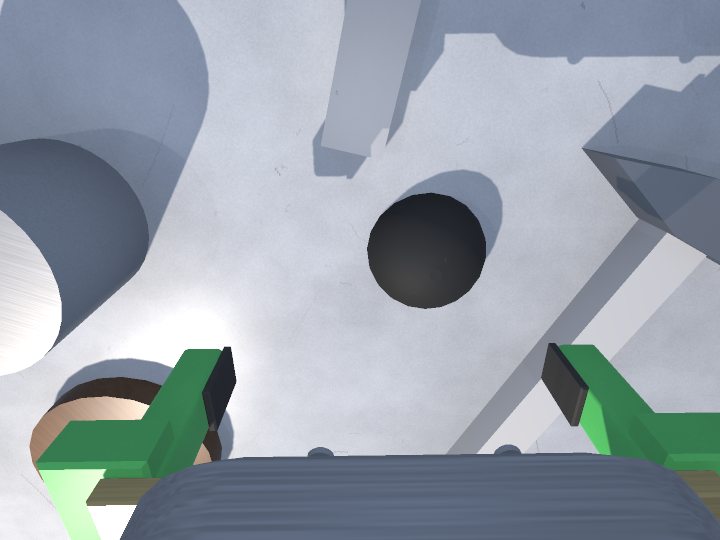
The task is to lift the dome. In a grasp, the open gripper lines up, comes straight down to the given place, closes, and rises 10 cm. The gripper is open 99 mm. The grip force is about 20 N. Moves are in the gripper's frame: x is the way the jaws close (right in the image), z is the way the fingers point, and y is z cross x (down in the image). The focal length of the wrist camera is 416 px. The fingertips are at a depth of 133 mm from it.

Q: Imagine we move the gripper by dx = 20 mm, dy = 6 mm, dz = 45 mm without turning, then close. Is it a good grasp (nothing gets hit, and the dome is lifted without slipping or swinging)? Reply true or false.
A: false

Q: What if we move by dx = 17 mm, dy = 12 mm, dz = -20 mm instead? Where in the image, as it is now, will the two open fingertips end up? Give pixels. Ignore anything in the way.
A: (281, 441) and (624, 437)

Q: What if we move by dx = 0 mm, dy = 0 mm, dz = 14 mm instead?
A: (244, 338) and (527, 335)

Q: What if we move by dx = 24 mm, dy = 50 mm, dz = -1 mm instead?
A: (318, 476) and (586, 472)

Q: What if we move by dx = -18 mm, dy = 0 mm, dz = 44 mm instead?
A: (218, 298) and (457, 296)

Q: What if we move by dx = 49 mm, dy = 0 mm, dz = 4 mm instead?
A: (386, 354) and (686, 351)

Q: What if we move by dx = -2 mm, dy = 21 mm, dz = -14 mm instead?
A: (225, 448) and (545, 444)
